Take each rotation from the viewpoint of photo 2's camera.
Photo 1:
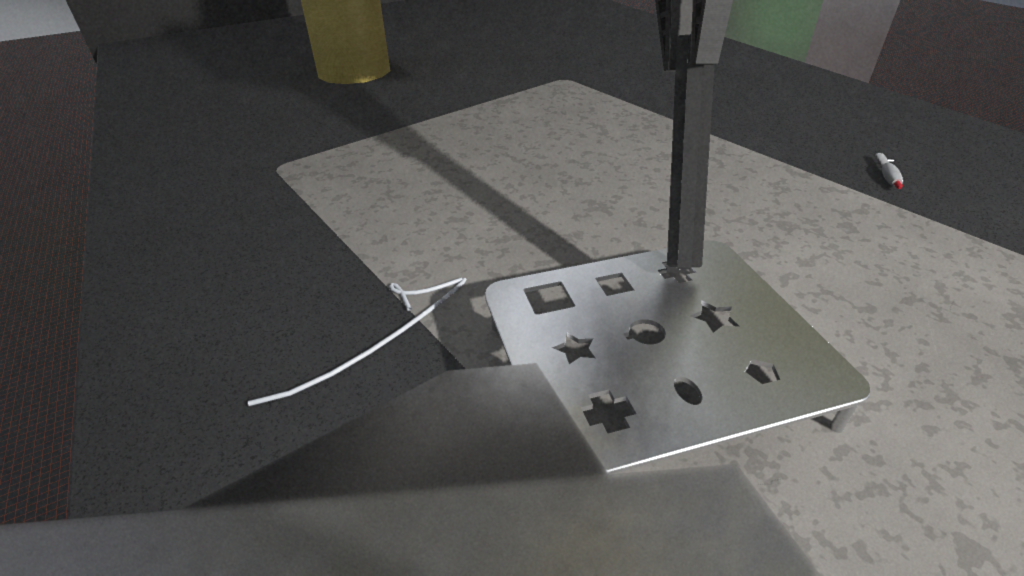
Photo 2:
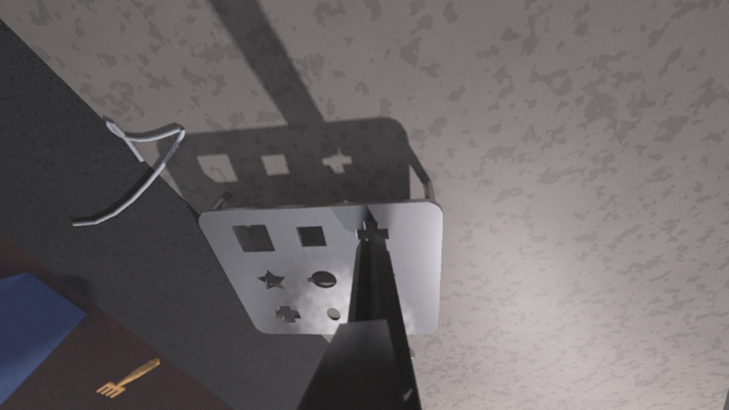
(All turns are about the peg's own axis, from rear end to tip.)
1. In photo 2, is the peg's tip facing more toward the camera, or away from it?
away

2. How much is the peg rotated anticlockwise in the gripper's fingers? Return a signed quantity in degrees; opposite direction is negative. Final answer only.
-31
